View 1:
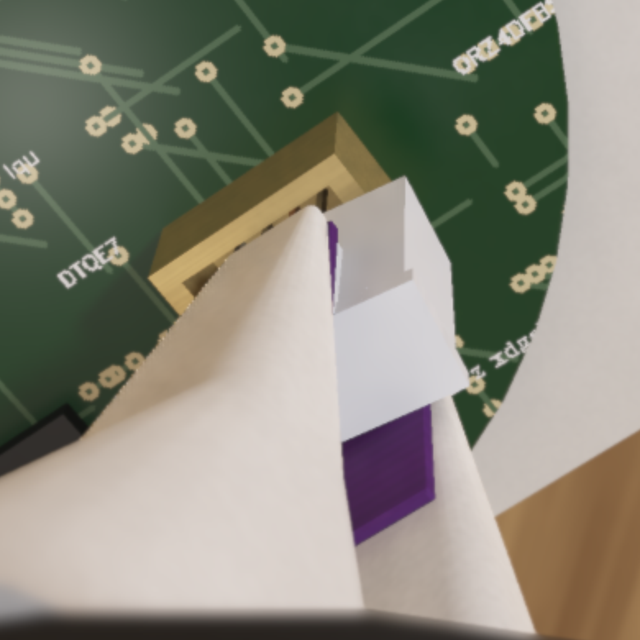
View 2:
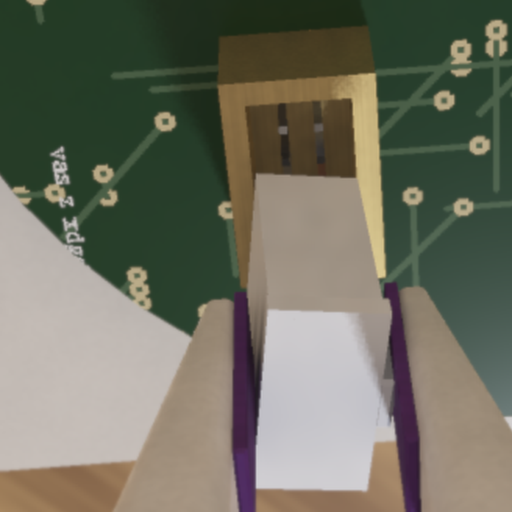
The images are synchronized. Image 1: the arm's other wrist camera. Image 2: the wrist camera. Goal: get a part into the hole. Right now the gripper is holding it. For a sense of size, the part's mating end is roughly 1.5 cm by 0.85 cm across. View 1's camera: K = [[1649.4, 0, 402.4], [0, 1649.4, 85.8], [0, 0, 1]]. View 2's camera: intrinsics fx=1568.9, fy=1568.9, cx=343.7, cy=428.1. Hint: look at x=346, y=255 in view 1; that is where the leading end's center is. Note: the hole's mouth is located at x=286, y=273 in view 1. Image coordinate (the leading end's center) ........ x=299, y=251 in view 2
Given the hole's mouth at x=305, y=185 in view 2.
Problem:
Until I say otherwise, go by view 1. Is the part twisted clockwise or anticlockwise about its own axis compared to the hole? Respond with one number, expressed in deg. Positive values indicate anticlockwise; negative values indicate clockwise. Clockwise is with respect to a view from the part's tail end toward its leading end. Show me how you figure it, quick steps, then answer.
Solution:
Across its leading end, its midline runs from x=265, y=291 to x=427, y=218
Matched to the hole, that would run from x=273, y=303 to x=420, y=206
So it's rolled about 9° clockwise
Final answer: -9

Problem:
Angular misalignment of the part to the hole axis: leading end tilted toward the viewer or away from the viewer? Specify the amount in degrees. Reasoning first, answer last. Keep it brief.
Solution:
If it were straight, the part would be seen about 26° from end-on
It's seen about 23° from end-on
Its tail end leans 26 - 23 = 3° toward the viewer, so its leading end points away from the viewer
Final answer: 3 deg away

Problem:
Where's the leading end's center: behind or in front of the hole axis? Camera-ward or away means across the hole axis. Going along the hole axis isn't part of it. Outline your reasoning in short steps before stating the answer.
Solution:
View 1: leading end at x=346, y=255, hole at x=286, y=273
View 2: leading end at x=299, y=251, hole at x=305, y=185
Let g be the gap along the axis, d the offset away from view 1's camera, and s the offset to the right in view 1
s ≈ 4.8 mm
In view 1 it looks -2.1 mm out along the axis: 0.44 g + 0.9 d - 0.03 s = -2.1
In view 2 it looks 5.6 mm out along the axis: 0.47 g - 0.57 d + 0.68 s = 5.6
Solving: g = 1.5 mm, d = -2.9 mm
Final answer: In front

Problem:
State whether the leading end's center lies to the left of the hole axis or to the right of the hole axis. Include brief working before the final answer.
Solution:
Leading end at x=346, y=255, hole at x=286, y=273
Gap along the axis ≈ 1.5 mm
Pushed straight in, it lands at x=346, y=247
Its miss has a component of 57.7 px to the right
Scale that way ≈ 11.96 px/mm
Offset = 57.7 / 11.96 = 4.8 mm
Final answer: Right

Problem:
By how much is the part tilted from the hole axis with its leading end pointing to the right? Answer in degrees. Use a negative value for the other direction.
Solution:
+1

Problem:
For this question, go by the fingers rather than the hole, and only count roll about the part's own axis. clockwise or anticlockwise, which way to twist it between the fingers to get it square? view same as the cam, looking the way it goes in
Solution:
anticlockwise

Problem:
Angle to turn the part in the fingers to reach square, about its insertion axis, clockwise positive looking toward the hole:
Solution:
-8°
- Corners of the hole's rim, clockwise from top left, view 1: x=181, y=282, x=329, y=185, x=391, y=264, x=244, y=358
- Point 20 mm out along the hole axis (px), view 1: x=270, y=395
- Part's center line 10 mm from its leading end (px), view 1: x=341, y=306
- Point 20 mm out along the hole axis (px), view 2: x=313, y=311
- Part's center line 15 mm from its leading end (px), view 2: x=312, y=350
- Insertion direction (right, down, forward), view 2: [-0.05, -0.60, 0.80]
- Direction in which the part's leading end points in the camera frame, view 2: [-0.09, -0.60, 0.79]
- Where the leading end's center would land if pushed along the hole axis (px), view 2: x=298, y=242
